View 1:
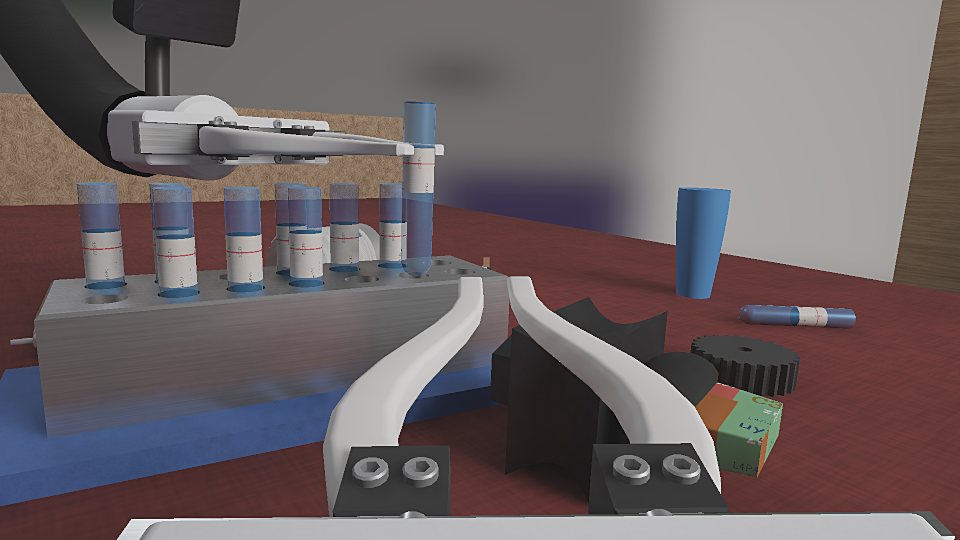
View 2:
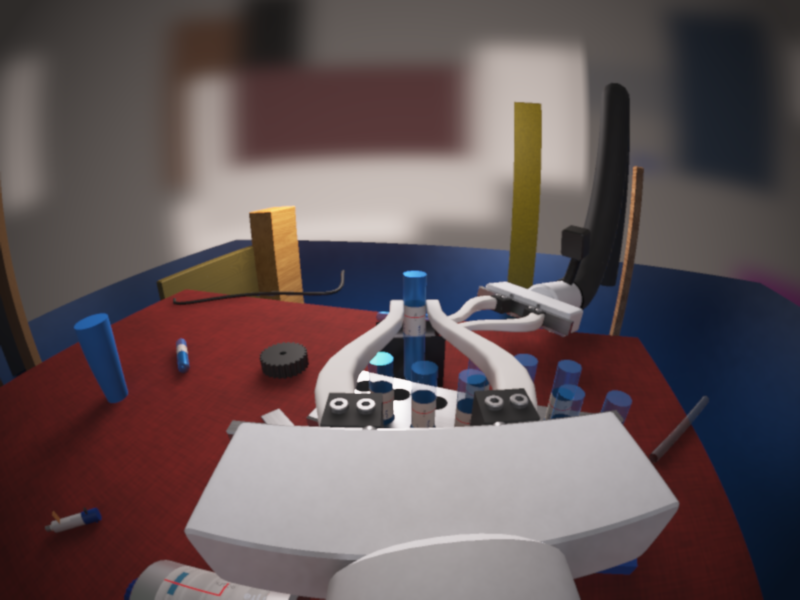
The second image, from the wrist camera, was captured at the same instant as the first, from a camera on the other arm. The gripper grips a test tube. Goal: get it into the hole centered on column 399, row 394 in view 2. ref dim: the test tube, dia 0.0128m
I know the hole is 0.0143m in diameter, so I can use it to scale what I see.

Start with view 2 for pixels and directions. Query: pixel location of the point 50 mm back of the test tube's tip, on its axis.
(414, 308)
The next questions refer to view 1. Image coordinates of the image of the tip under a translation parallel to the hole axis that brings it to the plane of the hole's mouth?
(415, 282)
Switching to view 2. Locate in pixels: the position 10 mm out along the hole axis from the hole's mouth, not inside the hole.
(398, 381)
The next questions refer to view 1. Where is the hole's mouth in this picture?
(413, 275)
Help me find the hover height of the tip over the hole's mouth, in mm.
2.9 mm
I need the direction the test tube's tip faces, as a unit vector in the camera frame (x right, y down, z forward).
[-0.04, 0.98, 0.21]
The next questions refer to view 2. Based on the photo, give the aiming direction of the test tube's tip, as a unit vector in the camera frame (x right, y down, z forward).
[0.01, 0.94, 0.34]
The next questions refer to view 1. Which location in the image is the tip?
(416, 275)
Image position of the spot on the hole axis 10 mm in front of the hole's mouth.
(413, 253)
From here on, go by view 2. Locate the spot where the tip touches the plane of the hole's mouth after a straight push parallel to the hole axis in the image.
(413, 384)
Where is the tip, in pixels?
(413, 381)
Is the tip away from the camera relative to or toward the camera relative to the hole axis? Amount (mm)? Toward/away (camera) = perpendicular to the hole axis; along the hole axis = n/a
Away, 10.7 mm
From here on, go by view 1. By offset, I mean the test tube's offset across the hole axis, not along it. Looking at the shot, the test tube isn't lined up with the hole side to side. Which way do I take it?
Left
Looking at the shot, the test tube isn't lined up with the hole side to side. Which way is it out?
Right
